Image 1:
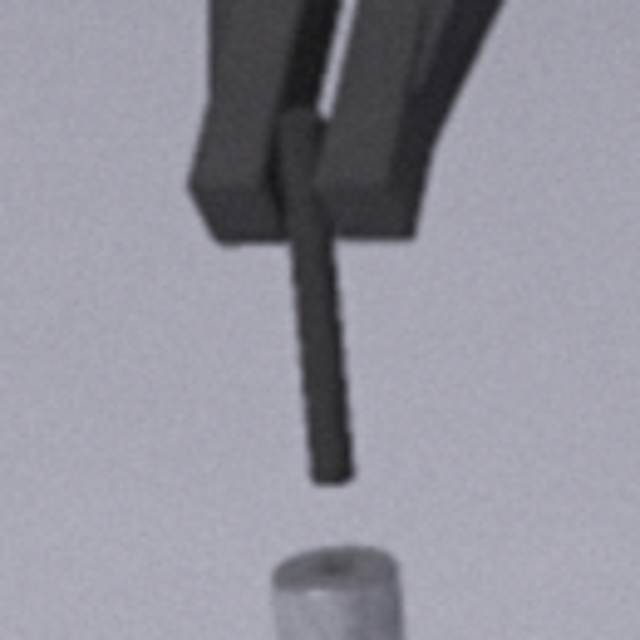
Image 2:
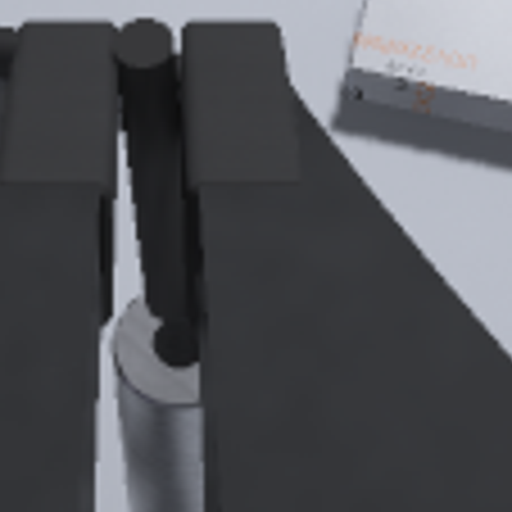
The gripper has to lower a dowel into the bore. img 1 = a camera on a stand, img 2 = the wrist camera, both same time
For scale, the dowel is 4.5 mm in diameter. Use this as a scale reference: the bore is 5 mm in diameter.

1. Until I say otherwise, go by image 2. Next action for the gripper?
Tilt the dowel's rear end 4° towards the camera, pivoting on its tip. Move the dowel 1 mm right. Then push it straight in.
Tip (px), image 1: x=332, y=478
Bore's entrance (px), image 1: x=334, y=567
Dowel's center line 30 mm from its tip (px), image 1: x=307, y=183
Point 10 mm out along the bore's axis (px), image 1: x=325, y=468
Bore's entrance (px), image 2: x=180, y=342
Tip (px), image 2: x=170, y=298
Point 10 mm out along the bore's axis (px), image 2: x=178, y=293
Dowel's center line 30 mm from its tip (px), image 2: x=149, y=96
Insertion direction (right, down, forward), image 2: [0.03, 0.60, 0.80]
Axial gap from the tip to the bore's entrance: 9 mm
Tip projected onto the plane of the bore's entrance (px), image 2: x=172, y=343
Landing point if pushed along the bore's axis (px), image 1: x=341, y=567
